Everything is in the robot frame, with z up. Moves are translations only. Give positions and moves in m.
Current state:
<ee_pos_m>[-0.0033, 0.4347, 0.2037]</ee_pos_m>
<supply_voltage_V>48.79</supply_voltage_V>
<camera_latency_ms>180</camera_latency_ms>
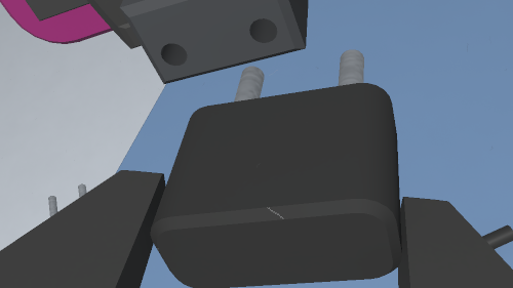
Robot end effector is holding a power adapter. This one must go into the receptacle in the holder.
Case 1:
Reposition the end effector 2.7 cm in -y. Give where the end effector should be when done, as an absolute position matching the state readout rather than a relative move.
[-0.0033, 0.4077, 0.2037]
